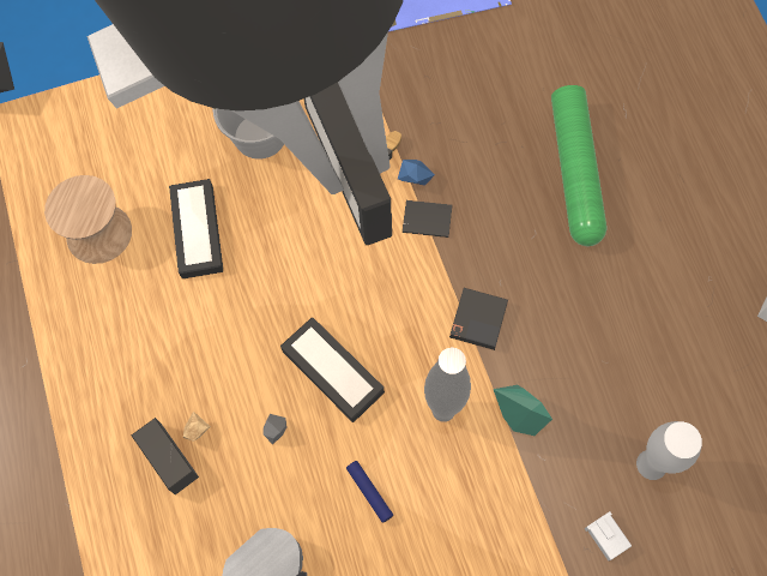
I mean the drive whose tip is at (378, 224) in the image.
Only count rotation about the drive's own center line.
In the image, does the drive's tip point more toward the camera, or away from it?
Toward

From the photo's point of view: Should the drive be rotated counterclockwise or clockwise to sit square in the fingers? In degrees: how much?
10.0° counterclockwise
